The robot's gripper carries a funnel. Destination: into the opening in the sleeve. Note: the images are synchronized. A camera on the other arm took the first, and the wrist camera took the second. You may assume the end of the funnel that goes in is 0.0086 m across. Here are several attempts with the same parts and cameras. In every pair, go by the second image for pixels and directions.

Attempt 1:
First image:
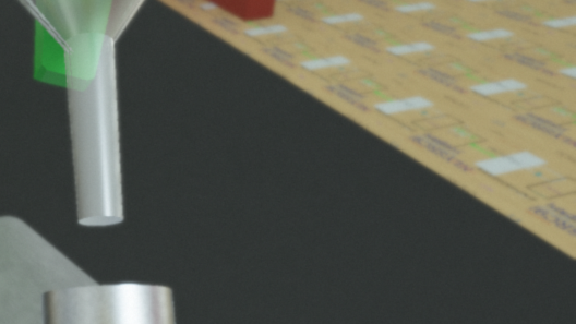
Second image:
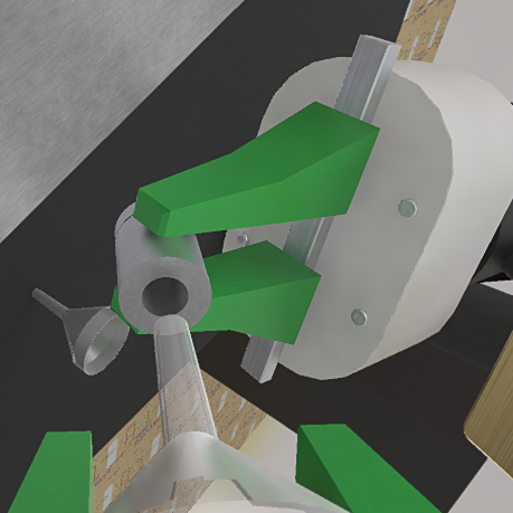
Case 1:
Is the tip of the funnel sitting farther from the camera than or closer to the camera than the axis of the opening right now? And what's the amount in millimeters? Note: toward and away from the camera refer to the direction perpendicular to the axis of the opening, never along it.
0.0 mm

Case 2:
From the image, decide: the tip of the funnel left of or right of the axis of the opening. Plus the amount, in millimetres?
0.0 mm

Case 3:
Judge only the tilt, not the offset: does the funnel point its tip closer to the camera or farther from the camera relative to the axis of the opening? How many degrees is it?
0°
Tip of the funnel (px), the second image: [170, 329]
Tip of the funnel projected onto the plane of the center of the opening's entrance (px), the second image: [165, 297]
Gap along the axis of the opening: 11.2 mm

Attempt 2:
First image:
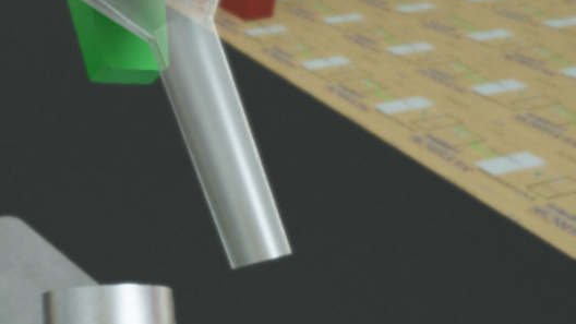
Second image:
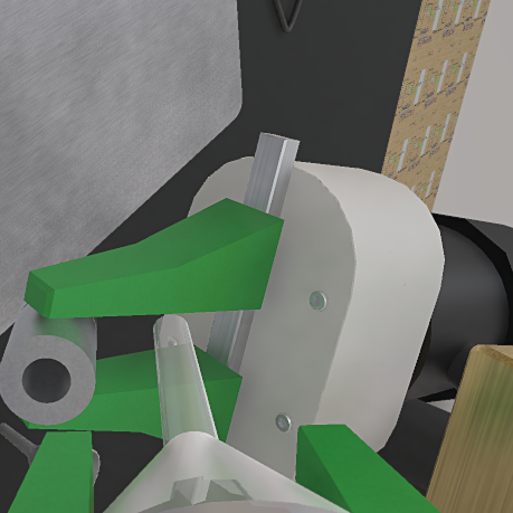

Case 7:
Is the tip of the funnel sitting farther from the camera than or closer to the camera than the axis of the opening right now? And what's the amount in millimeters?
Closer, 11.2 mm

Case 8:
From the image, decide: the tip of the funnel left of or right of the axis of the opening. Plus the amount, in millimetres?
Right, 24.7 mm

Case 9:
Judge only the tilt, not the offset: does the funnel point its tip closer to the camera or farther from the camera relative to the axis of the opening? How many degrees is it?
Closer, 13°
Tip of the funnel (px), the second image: [170, 329]
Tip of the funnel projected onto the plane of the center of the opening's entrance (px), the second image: [170, 327]
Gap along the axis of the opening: 0.9 mm
